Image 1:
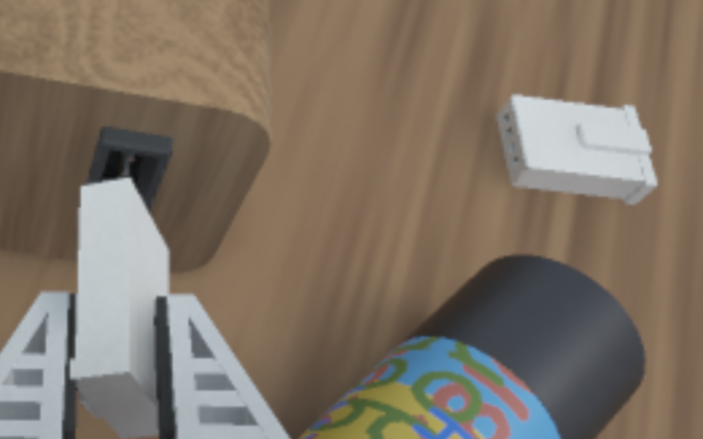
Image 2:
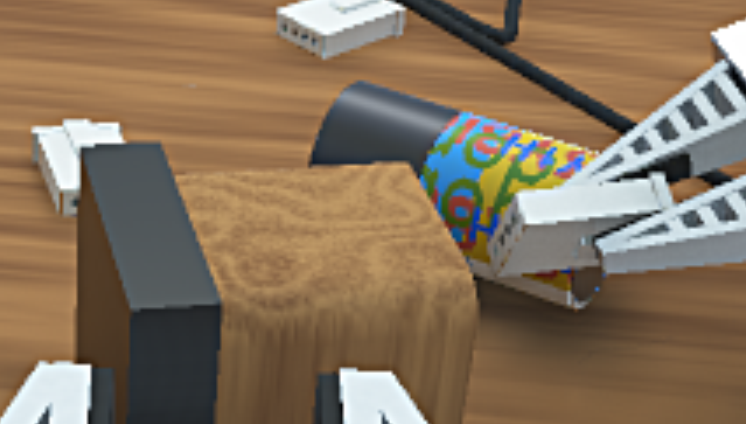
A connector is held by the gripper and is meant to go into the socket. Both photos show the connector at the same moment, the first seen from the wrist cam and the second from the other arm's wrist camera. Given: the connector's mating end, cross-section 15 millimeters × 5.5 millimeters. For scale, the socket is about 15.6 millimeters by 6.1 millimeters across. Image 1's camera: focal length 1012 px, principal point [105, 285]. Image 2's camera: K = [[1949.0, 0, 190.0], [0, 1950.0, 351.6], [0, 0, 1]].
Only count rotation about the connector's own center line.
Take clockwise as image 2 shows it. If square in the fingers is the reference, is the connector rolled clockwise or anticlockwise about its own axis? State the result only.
clockwise
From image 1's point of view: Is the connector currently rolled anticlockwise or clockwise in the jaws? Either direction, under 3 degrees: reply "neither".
anticlockwise
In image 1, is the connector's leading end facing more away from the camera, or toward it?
away
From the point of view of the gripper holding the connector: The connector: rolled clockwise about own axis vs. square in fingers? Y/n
no
